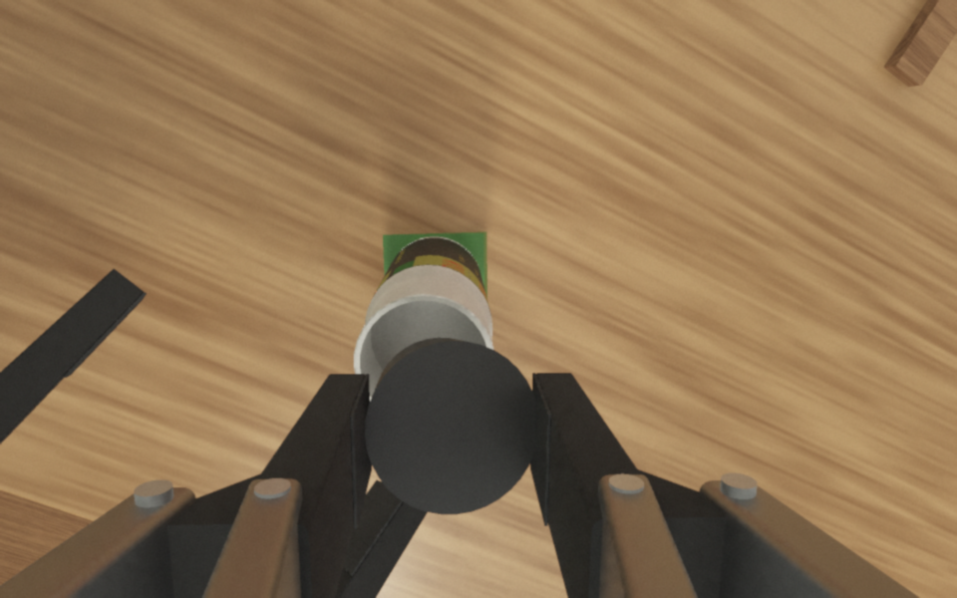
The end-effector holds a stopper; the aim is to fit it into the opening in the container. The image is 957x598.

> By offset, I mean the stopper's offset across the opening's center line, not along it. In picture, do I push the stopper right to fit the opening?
No
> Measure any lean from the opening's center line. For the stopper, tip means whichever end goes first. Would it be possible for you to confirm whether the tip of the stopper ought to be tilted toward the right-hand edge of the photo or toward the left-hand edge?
It ought to be tilted toward the right-hand edge.
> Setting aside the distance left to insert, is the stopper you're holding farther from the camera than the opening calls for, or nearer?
Farther
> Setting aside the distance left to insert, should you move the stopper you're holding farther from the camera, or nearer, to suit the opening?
Nearer
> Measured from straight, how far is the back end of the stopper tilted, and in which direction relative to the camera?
10°, toward the camera
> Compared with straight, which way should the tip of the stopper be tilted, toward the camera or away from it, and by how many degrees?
Toward the camera, 10°
